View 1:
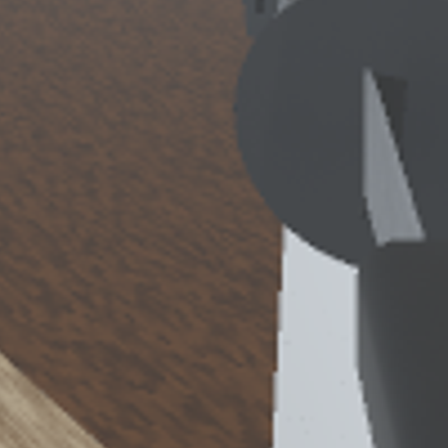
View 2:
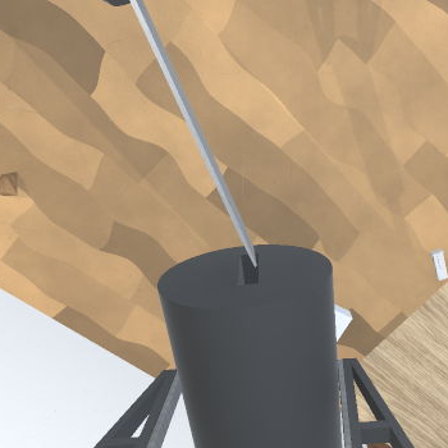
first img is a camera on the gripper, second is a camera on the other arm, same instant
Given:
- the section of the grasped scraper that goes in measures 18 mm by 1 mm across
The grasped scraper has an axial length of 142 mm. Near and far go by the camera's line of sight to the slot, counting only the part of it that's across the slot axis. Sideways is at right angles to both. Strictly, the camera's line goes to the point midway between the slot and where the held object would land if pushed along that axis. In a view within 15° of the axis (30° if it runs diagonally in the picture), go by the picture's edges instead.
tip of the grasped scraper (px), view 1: [366, 127]
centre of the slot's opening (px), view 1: [383, 150]
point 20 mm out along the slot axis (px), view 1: [356, 195]
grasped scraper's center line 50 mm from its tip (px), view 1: [410, 284]
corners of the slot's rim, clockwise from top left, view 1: [372, 73], [407, 79], [394, 223], [360, 217]
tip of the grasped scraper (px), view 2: [254, 256]
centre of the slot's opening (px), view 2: [248, 268]
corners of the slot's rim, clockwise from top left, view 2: [240, 255], [258, 253], [258, 283], [237, 285]
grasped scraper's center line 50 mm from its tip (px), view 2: [152, 33]
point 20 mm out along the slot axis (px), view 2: [237, 189]
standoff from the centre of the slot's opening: 5 mm
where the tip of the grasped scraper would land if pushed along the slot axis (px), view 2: [256, 273]
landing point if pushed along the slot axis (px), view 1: [372, 118]

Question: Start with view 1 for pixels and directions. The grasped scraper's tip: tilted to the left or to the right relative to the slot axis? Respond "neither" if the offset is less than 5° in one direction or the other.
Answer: left

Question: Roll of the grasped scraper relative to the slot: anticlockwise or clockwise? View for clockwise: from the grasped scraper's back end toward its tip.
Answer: anticlockwise

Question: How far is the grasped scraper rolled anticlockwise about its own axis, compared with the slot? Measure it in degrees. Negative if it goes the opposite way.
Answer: +3.8

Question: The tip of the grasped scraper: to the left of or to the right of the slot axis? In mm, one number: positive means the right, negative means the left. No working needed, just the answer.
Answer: -4

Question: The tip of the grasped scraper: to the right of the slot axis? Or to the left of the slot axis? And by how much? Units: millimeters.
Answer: left, 4 mm

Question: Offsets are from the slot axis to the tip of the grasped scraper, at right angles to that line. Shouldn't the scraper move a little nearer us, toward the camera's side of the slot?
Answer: No
